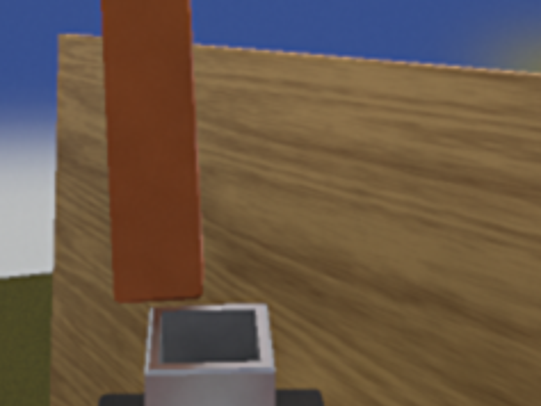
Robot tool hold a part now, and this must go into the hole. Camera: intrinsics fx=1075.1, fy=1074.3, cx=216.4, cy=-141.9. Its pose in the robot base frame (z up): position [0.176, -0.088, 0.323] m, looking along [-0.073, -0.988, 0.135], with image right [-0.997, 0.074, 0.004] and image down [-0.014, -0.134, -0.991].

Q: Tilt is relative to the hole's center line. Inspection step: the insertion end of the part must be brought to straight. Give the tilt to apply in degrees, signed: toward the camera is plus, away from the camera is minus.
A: -10°

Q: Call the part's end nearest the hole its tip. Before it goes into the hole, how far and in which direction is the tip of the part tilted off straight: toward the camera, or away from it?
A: 10° toward the camera

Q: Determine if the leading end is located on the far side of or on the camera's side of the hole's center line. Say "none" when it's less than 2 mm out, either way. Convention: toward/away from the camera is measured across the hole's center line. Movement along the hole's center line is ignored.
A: far side

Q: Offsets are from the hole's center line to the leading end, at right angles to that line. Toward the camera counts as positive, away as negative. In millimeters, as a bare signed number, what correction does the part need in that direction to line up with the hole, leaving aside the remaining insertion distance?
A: 7

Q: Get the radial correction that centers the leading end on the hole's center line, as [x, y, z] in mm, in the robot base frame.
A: [-5.4, 7.4, -1.5]

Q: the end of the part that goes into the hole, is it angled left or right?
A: right

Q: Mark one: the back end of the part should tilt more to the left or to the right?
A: right

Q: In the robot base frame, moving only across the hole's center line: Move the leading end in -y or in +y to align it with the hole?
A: +y

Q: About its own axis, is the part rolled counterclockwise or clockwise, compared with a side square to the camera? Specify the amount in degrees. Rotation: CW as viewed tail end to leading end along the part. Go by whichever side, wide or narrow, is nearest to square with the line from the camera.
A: clockwise, 4°

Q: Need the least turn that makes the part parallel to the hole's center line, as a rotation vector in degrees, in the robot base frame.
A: [-10, -1, 1]

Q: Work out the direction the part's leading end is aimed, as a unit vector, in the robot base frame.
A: [-0.06, -0.06, -1.00]
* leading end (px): (161, 289)
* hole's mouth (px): (209, 335)
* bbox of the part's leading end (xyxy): [120, 275, 199, 303]
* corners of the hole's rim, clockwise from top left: (161, 311), (255, 308), (261, 361), (158, 364)
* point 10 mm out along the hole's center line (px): (207, 253)
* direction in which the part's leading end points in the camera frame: [0.05, 1.00, -0.07]
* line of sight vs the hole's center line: 60°
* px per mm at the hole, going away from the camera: 4.6
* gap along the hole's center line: 2 mm
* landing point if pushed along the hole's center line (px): (161, 304)
